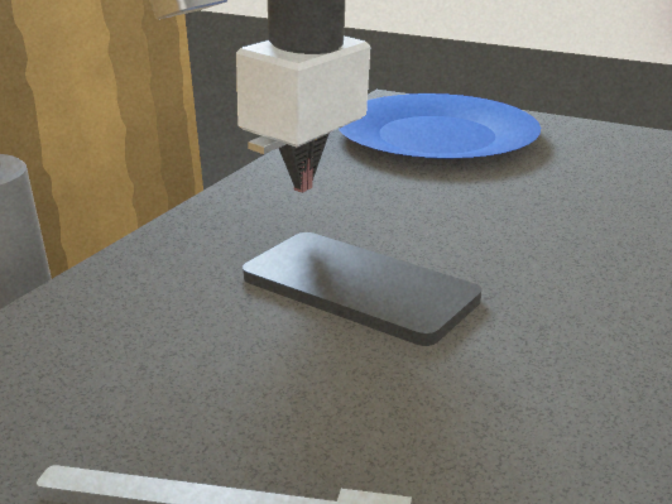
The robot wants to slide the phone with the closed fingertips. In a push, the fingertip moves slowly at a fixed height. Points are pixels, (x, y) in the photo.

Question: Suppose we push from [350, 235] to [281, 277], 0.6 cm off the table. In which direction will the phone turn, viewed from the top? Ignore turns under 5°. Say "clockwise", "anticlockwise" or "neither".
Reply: anticlockwise

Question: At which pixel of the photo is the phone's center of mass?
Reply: [360, 283]

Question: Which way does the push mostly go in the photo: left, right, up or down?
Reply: left
